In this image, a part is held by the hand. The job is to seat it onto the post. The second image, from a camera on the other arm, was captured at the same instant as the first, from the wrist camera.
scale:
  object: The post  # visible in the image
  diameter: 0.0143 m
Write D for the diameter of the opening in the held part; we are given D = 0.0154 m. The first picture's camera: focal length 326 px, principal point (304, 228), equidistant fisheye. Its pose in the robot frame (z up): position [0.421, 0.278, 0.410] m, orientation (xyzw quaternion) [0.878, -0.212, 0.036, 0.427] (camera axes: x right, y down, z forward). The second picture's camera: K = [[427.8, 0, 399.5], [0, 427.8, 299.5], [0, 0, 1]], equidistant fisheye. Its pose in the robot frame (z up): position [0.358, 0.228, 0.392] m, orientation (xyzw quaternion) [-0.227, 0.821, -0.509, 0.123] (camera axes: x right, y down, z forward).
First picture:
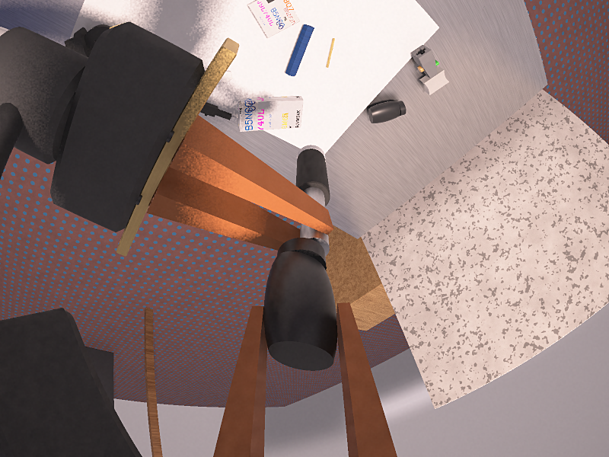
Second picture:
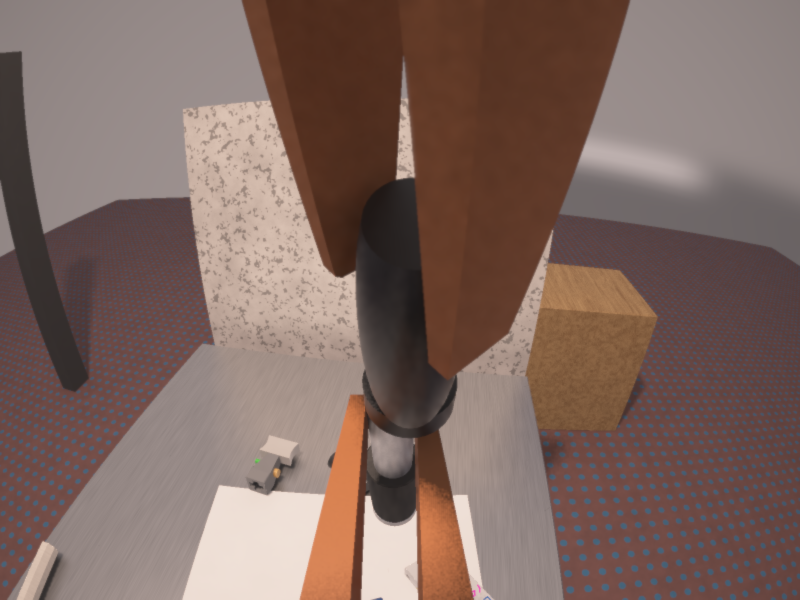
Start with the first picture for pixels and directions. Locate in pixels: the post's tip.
(314, 249)
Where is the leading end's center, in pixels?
(301, 256)
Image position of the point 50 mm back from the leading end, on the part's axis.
(301, 344)
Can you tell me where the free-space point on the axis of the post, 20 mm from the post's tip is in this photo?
(315, 278)
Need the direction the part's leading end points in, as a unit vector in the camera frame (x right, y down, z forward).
[-0.01, -0.59, 0.81]
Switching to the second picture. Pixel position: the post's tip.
(390, 391)
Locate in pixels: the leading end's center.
(409, 398)
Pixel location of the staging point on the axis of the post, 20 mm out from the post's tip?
(388, 346)
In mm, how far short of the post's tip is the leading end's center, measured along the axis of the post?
3.6 mm
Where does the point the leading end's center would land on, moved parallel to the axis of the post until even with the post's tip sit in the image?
(409, 405)
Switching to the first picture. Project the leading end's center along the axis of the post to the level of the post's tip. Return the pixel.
(301, 251)
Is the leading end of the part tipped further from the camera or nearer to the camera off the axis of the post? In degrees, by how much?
0°
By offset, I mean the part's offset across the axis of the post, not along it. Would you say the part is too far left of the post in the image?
Yes
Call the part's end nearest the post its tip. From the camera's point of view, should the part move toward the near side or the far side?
Toward the near side.
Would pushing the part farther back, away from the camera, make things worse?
Yes
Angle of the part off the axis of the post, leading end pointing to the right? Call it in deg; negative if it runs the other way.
-1
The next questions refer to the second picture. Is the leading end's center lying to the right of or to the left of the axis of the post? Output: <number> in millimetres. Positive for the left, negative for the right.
-5.0
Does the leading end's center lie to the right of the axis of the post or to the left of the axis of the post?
Right
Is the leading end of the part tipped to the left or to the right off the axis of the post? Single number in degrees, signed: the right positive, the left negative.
0
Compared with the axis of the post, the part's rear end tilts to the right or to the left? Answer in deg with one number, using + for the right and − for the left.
0
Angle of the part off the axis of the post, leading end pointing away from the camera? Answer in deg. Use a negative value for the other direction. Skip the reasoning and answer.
-1
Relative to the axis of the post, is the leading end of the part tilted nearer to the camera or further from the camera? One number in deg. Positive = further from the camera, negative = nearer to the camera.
-1
